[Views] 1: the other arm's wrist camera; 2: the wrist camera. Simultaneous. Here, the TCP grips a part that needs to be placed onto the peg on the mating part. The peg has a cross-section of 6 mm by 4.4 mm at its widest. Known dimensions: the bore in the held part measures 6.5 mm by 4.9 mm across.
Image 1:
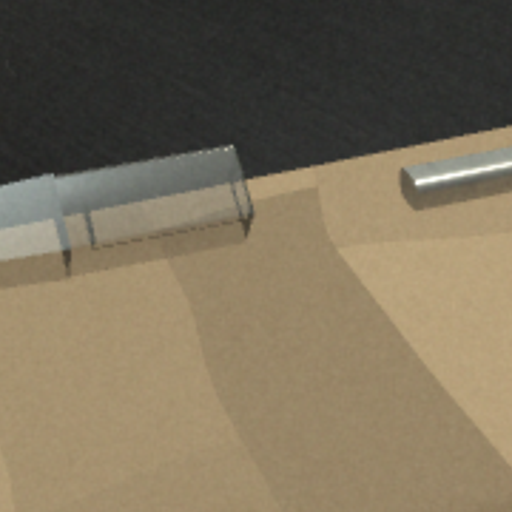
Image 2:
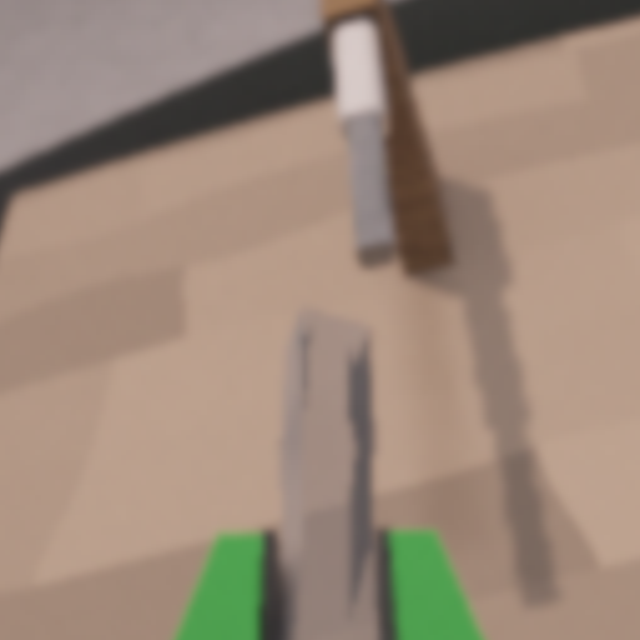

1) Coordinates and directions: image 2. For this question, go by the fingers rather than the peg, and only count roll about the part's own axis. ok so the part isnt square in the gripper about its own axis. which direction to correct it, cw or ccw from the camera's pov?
ccw
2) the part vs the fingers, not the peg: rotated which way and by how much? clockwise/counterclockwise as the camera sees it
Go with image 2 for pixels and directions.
clockwise, 20°
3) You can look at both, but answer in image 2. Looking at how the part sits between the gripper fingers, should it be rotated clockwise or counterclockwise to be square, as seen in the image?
Counterclockwise
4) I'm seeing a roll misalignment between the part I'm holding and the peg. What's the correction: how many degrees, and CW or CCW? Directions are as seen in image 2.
36° CCW
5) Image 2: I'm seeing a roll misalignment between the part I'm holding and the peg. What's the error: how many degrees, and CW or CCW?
36° CW
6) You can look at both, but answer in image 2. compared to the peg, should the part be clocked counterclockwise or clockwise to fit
counterclockwise
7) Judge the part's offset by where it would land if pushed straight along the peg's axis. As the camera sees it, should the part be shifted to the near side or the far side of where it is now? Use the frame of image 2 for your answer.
the near side
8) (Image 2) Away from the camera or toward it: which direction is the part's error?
Away from the camera.
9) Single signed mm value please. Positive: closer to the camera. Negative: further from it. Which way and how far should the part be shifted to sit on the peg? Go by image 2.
3
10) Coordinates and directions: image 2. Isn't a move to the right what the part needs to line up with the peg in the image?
Yes
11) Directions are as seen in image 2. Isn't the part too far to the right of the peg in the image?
No
